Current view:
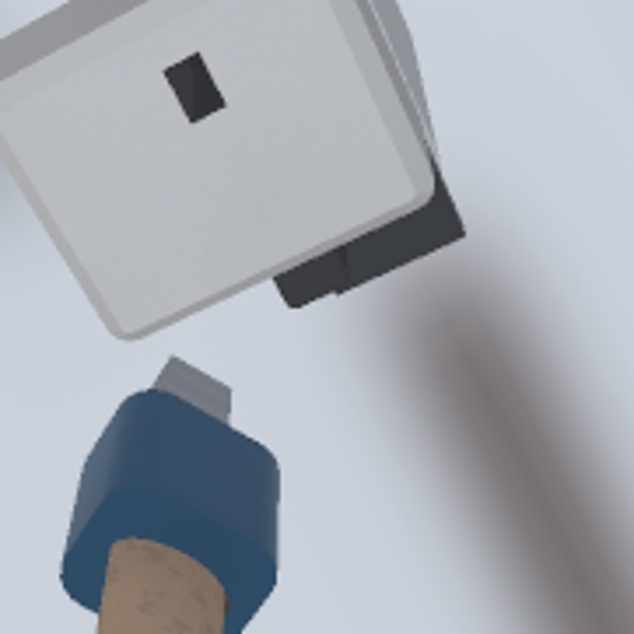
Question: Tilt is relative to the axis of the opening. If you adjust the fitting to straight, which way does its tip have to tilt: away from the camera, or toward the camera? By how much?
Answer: Toward the camera, 4.4 degrees
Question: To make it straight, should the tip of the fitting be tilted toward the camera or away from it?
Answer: The tip should be tilted 4.4° toward the camera.
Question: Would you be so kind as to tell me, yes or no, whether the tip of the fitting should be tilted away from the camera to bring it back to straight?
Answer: No
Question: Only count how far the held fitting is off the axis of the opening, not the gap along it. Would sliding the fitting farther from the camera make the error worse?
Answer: Yes
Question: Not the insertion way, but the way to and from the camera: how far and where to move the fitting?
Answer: 1.0 mm closer to the camera
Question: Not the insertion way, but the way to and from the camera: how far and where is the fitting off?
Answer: 1.0 mm too far from the camera
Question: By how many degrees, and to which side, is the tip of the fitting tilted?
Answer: 2.4° to the right
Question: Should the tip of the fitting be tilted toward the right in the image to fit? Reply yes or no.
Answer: no
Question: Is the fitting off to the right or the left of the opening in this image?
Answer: The right
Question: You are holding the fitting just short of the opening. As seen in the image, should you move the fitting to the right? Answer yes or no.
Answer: No
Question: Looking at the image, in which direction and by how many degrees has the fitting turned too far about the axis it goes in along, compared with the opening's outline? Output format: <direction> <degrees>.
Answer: counterclockwise 31.6
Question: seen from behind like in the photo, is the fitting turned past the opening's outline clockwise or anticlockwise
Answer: anticlockwise
